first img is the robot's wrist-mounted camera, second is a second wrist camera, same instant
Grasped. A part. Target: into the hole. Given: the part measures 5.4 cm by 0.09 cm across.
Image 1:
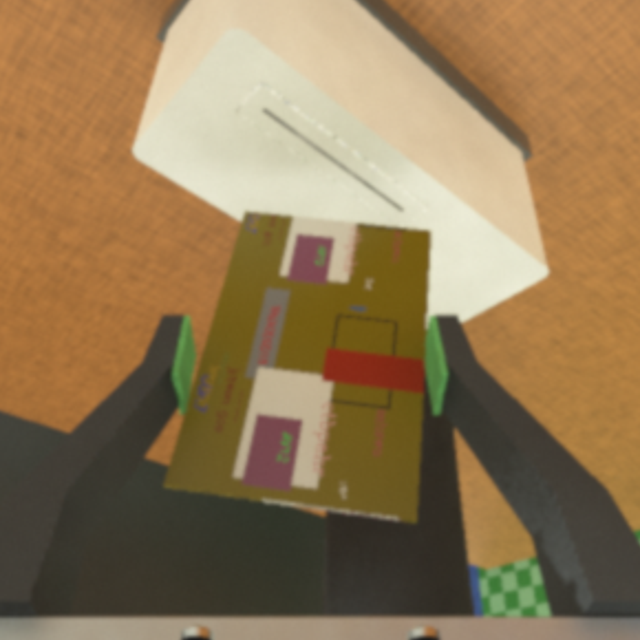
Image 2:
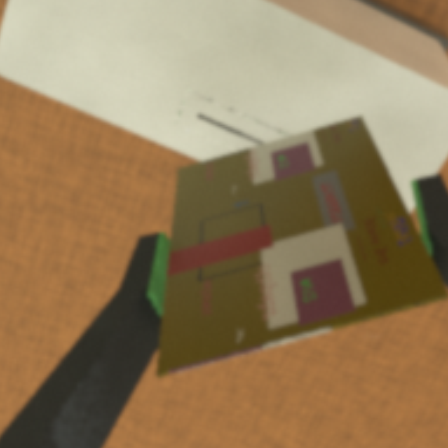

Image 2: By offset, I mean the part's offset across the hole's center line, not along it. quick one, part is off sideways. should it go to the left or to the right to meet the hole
to the right

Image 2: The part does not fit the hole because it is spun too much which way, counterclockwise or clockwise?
counterclockwise

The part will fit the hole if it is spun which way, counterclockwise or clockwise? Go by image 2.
clockwise

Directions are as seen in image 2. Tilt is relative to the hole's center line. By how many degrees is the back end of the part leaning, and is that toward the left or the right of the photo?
6°, toward the right.

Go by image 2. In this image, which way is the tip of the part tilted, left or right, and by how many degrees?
Left, 6 degrees

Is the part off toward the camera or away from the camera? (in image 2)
toward the camera
